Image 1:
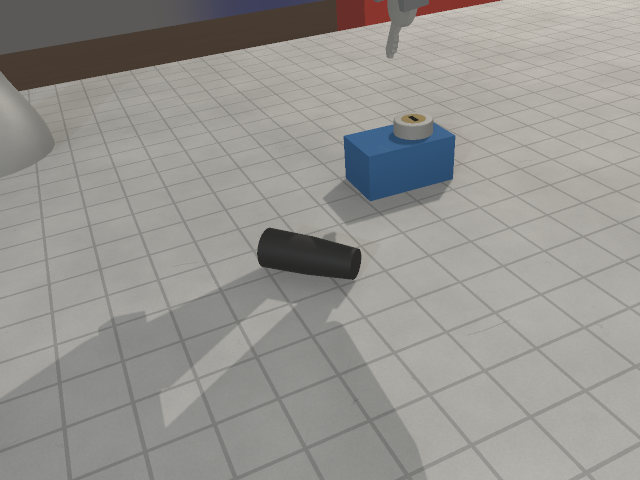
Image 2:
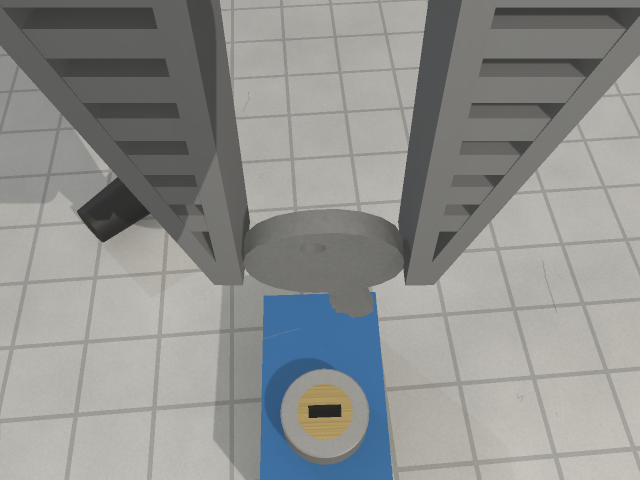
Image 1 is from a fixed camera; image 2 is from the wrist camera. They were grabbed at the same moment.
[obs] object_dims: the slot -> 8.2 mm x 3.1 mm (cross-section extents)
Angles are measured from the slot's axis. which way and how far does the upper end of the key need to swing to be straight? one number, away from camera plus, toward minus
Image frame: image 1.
+8°

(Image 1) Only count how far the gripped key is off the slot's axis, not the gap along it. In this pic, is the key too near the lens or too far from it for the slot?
Too far

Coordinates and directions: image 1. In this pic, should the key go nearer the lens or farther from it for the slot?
Nearer

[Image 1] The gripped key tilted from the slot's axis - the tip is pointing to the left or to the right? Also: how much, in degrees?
Left, 13°

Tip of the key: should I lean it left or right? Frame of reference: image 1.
Right.

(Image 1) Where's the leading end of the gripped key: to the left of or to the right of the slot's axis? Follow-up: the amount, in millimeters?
Left, 13 mm
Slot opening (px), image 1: (413, 118)
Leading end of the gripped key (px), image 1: (389, 57)
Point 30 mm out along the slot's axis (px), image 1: (414, 65)
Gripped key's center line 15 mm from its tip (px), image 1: (395, 30)
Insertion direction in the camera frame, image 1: [0.07, 0.84, 0.54]
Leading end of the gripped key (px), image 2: (356, 310)
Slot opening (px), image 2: (324, 411)
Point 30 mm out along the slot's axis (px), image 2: (325, 370)
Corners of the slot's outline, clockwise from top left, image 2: (308, 405), (341, 404), (341, 416), (308, 418)
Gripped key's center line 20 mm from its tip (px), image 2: (337, 278)
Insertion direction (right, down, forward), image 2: [0.00, 0.53, 0.85]
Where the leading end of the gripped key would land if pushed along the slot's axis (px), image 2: (350, 367)
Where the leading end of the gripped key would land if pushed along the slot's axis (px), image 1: (390, 118)

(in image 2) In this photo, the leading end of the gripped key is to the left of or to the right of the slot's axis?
Right

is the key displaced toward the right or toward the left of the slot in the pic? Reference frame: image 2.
toward the right
